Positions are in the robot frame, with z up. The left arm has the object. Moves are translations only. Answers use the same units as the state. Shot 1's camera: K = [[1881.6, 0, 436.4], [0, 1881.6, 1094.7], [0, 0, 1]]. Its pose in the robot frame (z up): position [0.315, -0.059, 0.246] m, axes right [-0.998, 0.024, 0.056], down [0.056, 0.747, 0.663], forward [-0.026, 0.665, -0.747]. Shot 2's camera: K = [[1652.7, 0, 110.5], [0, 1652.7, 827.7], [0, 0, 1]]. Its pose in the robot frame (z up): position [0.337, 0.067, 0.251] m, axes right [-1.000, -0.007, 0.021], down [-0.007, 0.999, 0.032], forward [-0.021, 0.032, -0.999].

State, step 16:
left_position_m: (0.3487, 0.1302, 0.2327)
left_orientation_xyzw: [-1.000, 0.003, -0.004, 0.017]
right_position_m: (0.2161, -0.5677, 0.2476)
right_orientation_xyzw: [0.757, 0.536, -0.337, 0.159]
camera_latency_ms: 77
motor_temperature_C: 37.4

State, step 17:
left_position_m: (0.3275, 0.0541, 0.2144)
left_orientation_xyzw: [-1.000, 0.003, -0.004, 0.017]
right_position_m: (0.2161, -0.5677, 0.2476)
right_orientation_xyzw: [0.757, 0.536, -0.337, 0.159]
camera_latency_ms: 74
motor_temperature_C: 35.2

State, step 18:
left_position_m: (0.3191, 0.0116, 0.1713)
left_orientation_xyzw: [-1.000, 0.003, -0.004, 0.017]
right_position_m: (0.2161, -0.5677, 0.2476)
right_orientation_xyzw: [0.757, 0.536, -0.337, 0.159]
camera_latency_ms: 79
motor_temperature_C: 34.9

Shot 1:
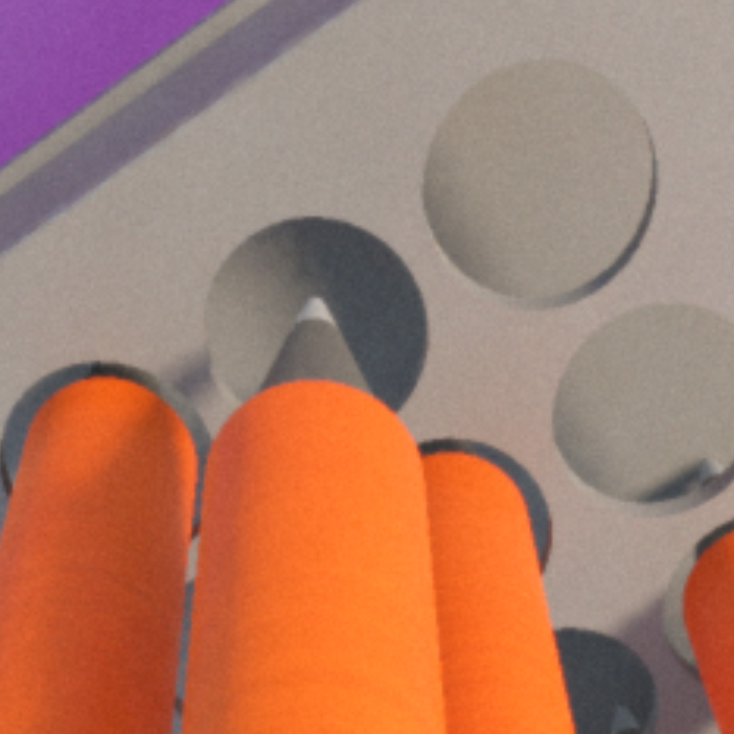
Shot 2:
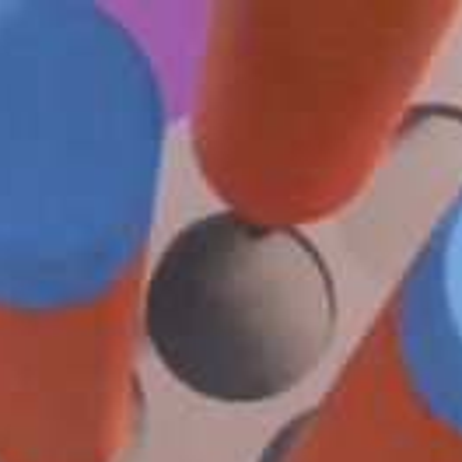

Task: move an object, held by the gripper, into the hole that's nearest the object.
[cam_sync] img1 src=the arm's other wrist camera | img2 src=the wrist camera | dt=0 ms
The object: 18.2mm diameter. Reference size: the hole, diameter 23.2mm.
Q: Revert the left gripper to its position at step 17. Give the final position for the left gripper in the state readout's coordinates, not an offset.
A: (0.3275, 0.0541, 0.2144)
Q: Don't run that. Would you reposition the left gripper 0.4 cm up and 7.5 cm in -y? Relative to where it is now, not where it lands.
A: (0.0000, -0.0750, 0.0040)
